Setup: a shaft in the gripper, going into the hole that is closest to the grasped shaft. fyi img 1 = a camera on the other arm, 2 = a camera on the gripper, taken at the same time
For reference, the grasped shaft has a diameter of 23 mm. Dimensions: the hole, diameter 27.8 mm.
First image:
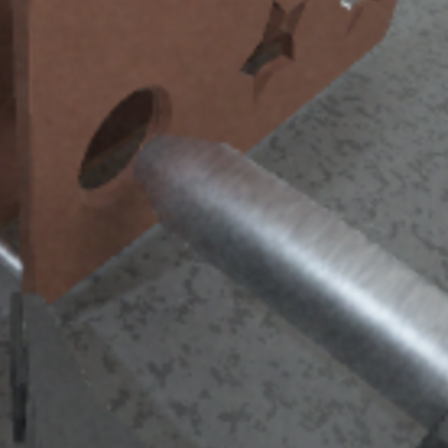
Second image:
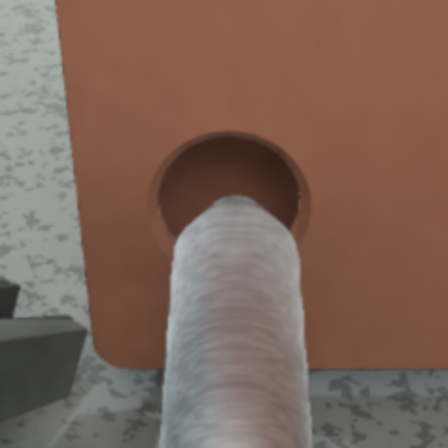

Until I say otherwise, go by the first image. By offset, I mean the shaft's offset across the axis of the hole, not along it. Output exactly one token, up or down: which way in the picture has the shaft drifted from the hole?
up
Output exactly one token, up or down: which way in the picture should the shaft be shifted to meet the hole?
down
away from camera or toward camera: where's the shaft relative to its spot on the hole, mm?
away from camera, 0.7 mm
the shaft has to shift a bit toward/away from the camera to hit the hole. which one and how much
toward, 0.7 mm
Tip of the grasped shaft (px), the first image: (150, 157)
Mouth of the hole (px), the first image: (127, 147)
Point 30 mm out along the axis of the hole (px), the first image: (231, 219)
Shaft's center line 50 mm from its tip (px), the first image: (334, 285)
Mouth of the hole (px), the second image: (229, 209)
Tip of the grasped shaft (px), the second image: (235, 224)
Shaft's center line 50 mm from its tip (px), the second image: (236, 389)
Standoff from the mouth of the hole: 5.8 mm
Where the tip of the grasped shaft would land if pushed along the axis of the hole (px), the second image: (235, 208)
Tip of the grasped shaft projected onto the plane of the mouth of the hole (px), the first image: (131, 144)
